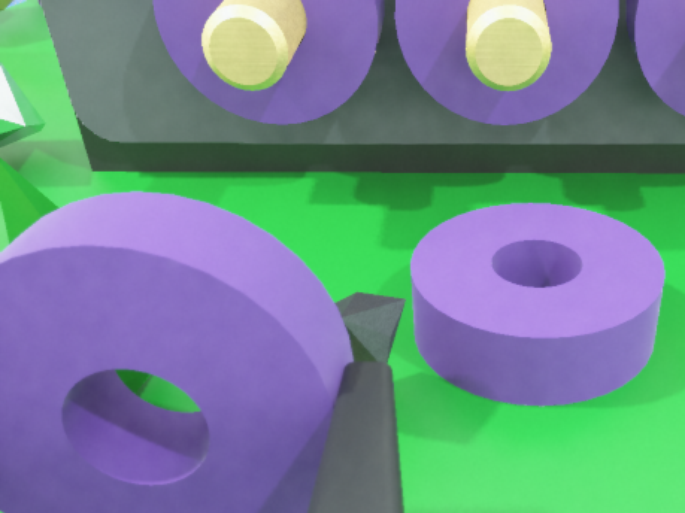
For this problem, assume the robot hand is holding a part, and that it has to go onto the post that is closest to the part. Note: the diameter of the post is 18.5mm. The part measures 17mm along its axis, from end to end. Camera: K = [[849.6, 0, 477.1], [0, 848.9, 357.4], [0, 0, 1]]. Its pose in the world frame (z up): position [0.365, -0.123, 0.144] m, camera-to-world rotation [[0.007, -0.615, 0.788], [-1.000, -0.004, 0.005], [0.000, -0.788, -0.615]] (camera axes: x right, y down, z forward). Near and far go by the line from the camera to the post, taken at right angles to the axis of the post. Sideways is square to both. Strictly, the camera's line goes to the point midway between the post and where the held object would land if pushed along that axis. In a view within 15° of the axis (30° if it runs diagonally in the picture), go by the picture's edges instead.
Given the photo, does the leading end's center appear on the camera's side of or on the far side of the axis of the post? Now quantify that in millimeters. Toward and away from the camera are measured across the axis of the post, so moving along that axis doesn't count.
far side, 10.7 mm

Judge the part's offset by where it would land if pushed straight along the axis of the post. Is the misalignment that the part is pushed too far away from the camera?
Yes

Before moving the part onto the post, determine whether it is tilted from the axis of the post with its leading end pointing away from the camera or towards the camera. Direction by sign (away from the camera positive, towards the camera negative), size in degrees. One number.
5

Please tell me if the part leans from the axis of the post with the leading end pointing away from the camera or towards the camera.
away

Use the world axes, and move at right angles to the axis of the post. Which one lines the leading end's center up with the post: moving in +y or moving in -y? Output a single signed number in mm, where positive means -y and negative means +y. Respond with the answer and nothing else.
-6.1

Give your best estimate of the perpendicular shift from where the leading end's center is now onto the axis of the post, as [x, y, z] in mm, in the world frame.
[0.0, 6.1, 17.3]
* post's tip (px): (243,51)
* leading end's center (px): (175,360)
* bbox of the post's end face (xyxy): [209, 17, 277, 84]
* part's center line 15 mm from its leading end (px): (141,420)
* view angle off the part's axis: 37°
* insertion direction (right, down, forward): [0.01, -0.62, 0.79]
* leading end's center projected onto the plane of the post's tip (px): (283,128)
